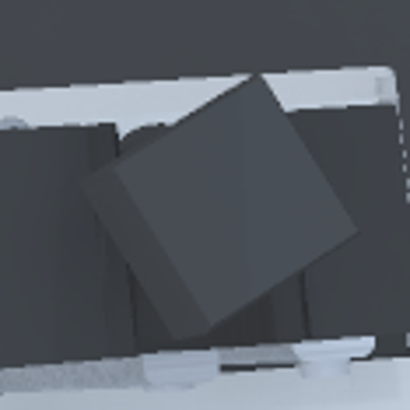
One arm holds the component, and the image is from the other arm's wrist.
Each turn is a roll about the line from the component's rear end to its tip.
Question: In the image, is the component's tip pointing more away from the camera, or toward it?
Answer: toward
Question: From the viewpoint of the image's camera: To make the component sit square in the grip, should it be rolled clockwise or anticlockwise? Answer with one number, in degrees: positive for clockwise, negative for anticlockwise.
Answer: 26.4
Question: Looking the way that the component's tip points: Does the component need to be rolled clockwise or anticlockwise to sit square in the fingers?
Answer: anticlockwise
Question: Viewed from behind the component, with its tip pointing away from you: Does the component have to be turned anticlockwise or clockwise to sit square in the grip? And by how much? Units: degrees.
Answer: anticlockwise, 26.4°
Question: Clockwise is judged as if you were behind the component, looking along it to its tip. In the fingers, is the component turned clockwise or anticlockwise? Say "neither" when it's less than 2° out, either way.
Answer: clockwise
